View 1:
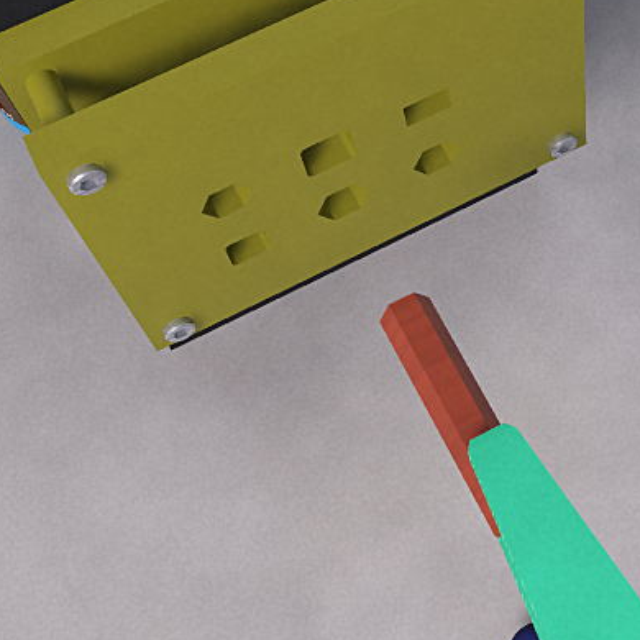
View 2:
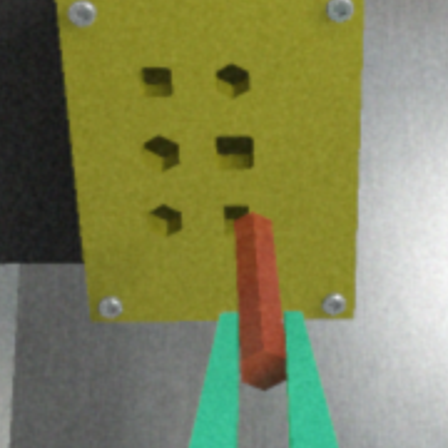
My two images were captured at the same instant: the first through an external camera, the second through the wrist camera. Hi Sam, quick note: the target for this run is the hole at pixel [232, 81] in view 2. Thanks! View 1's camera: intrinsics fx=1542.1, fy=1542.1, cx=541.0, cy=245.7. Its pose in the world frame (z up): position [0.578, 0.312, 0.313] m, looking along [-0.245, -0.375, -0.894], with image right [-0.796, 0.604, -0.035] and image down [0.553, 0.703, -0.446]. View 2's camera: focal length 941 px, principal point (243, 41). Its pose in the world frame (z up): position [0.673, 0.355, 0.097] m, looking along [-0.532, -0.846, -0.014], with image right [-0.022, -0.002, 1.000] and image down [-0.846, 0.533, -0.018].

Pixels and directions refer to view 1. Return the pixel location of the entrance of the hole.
(227, 201)

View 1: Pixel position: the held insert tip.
(404, 309)

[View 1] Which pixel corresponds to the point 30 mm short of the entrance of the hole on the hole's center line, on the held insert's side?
(301, 348)

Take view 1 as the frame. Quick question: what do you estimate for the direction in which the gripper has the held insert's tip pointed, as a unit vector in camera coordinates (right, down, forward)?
[-0.47, -0.76, 0.44]

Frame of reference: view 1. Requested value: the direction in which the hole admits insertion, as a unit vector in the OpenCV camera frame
[-0.47, -0.78, 0.41]

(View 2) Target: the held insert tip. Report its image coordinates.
(253, 229)

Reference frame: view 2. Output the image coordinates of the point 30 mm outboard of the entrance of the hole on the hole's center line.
(229, 147)

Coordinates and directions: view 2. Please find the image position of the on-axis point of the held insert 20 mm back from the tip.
(258, 294)

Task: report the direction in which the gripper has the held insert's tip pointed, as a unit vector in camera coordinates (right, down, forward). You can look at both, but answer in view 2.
[-0.04, -0.39, 0.92]

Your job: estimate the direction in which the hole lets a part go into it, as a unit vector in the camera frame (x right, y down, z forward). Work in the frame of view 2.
[0.01, -0.39, 0.92]

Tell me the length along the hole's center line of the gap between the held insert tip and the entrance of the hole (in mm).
33.7

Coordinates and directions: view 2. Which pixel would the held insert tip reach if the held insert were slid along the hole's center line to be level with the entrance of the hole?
(252, 146)

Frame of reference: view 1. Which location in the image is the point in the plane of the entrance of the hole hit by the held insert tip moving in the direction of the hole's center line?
(314, 145)

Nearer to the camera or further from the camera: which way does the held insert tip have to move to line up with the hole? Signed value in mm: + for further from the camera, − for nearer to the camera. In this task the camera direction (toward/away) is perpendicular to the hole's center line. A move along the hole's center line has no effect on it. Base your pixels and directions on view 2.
-16.5

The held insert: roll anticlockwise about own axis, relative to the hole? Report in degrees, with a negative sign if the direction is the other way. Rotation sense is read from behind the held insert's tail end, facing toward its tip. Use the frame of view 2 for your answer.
0

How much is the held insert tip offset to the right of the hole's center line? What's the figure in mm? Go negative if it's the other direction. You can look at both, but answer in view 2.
4.9

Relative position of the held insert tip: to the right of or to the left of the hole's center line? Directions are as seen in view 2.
Right

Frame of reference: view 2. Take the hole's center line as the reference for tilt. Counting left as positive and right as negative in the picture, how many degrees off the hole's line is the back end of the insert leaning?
-2°

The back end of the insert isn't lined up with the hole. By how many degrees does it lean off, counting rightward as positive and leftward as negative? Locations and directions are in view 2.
+2°
